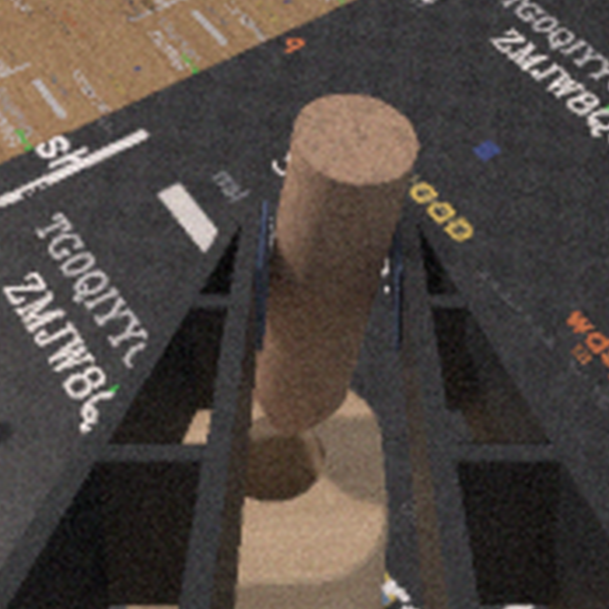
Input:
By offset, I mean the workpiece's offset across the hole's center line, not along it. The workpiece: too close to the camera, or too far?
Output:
Too far

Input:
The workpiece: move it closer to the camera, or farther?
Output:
Closer

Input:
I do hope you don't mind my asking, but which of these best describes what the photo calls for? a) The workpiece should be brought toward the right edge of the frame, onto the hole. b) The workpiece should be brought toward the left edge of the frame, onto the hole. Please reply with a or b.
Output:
b

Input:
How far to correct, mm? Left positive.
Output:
3.2 mm

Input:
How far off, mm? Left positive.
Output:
-3.2 mm

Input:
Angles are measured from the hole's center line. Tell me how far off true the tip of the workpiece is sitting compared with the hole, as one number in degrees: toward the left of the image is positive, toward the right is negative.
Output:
8.2°

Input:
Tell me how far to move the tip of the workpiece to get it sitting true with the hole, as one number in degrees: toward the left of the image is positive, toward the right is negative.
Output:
-8.2°

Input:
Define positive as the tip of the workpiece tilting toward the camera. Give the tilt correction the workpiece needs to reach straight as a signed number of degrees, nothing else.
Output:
6.2

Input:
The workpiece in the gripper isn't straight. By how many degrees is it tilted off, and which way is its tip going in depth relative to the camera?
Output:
6.2°, tip away from the camera

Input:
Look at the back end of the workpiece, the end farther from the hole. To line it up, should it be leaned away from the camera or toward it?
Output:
Away
